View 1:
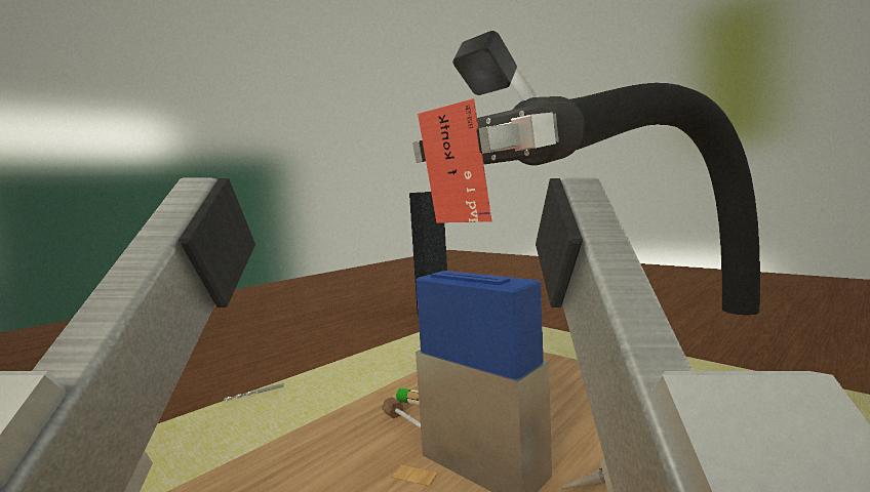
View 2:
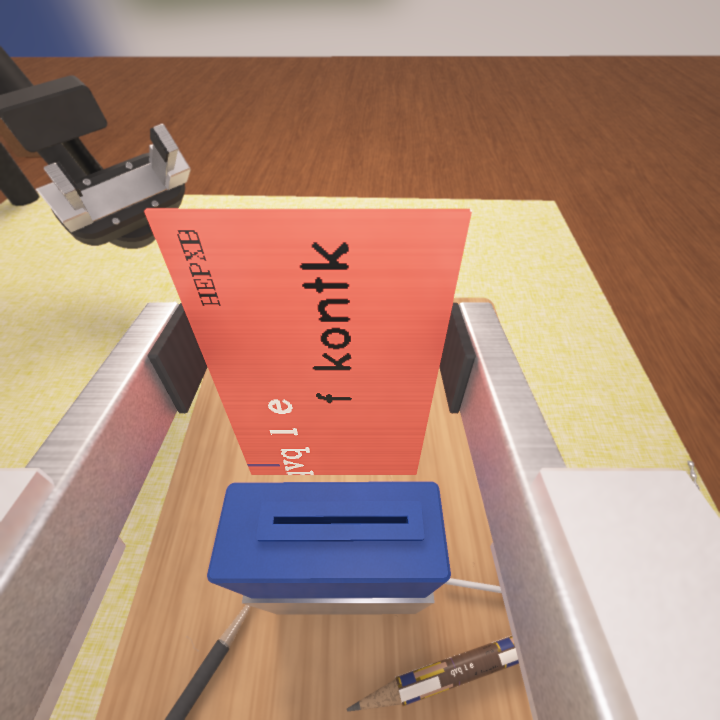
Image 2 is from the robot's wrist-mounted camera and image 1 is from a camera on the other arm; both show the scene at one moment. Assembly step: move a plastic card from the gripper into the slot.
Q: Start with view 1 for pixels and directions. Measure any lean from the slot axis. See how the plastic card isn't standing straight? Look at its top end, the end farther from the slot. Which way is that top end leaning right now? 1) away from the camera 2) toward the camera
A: 2
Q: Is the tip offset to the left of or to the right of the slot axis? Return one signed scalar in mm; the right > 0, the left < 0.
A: -2.3
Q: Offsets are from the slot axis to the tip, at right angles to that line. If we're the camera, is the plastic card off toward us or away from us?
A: toward us
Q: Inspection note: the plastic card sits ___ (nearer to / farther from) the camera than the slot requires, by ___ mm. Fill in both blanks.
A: Nearer to, 2.6 mm
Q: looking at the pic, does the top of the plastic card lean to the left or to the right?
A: left
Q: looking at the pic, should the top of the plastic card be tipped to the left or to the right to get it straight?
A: right
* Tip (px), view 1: (462, 222)
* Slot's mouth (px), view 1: (468, 276)
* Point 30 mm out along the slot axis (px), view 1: (466, 238)
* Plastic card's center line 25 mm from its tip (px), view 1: (457, 190)
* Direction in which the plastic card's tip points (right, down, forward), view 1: [0.17, 0.96, 0.21]
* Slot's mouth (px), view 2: (340, 519)
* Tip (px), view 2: (334, 474)
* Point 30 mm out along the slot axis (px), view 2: (335, 496)
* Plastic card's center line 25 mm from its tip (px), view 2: (329, 428)
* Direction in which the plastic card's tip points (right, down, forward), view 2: [0.00, 0.73, 0.69]
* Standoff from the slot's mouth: 42.5 mm
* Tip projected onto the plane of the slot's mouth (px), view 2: (341, 511)
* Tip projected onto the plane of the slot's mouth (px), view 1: (465, 276)
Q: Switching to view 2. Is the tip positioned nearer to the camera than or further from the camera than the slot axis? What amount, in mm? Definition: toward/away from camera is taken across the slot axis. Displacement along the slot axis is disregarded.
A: 3.3 mm further
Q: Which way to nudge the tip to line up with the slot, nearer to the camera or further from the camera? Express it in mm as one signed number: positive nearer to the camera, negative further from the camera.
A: 3.3
